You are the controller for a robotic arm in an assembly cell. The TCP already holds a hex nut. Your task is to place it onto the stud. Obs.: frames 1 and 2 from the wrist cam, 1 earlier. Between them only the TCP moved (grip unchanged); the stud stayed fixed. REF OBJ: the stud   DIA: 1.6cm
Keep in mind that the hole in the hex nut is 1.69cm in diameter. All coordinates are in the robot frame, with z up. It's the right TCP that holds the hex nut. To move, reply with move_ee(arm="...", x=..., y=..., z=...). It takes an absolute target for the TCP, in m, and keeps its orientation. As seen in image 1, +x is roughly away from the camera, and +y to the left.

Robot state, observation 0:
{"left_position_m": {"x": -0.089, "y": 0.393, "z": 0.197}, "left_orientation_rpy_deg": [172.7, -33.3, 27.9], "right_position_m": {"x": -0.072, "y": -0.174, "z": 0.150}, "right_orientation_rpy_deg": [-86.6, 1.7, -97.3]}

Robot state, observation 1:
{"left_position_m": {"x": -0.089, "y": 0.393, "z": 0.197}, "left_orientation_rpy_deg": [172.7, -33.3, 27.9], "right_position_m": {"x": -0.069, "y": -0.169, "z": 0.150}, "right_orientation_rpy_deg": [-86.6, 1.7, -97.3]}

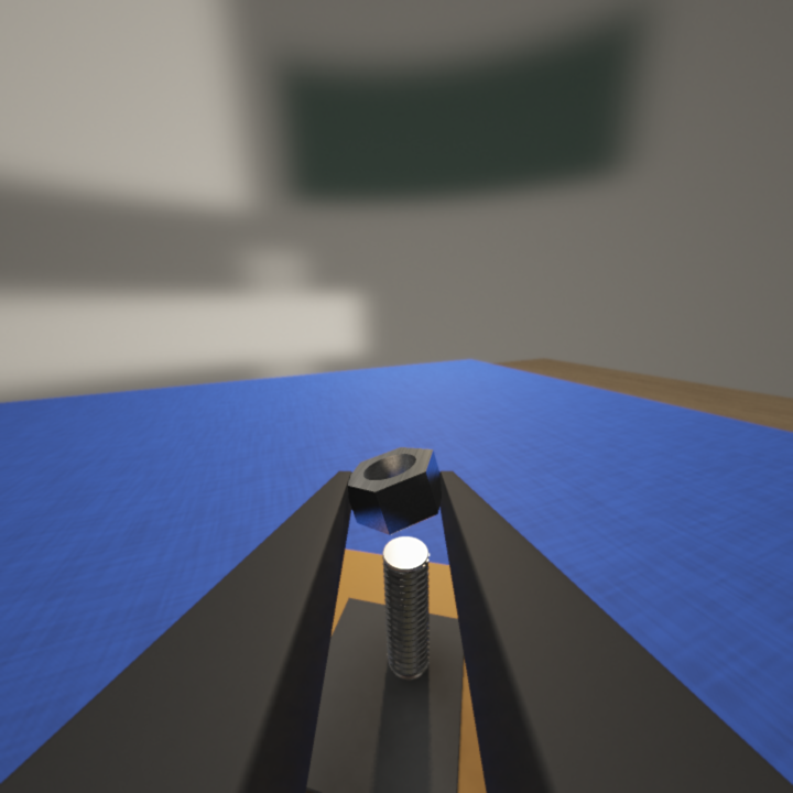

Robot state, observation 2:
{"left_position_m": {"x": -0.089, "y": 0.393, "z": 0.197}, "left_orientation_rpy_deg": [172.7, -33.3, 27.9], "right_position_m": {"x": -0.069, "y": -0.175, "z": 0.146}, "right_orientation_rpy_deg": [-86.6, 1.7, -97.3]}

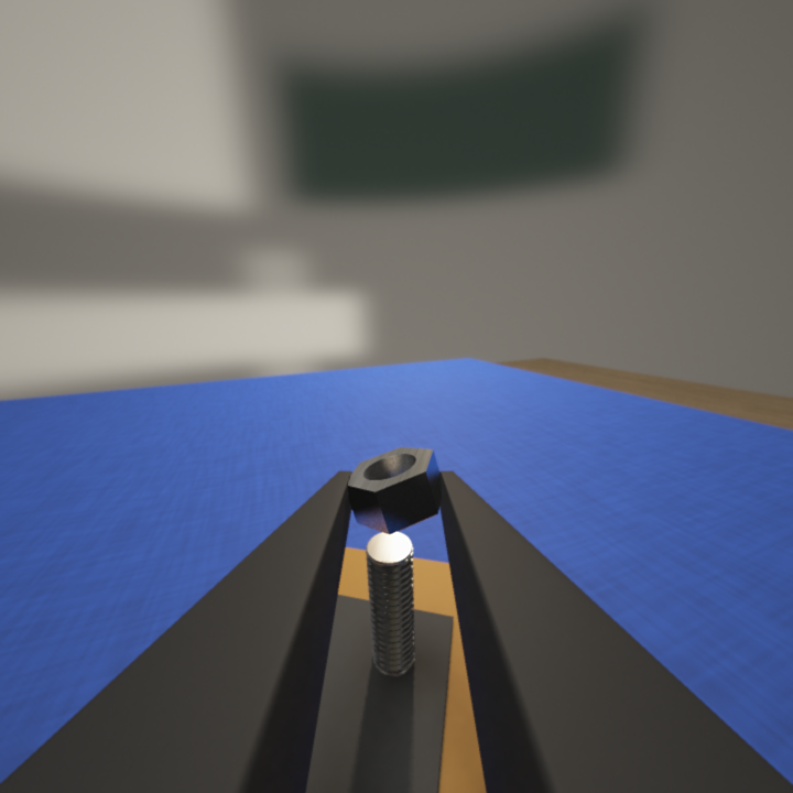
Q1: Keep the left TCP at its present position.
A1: move_ee(arm="left", x=-0.089, y=0.393, z=0.197)
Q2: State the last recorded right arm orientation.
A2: [-86.6, 1.7, -97.3]
